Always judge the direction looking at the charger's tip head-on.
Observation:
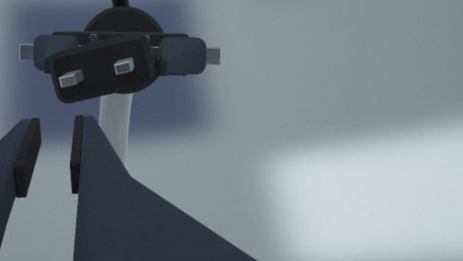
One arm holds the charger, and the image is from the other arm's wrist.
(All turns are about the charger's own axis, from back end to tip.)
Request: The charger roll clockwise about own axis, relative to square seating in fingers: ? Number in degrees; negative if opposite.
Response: -14.7
